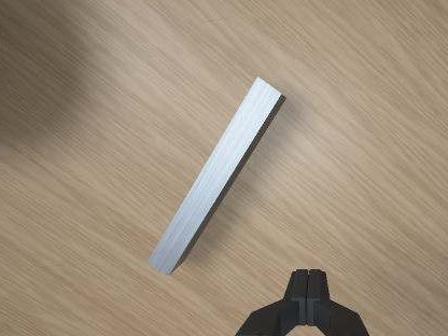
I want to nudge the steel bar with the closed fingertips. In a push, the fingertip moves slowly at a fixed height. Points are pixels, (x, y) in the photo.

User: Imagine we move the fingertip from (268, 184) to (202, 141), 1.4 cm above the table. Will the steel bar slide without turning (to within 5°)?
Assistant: No
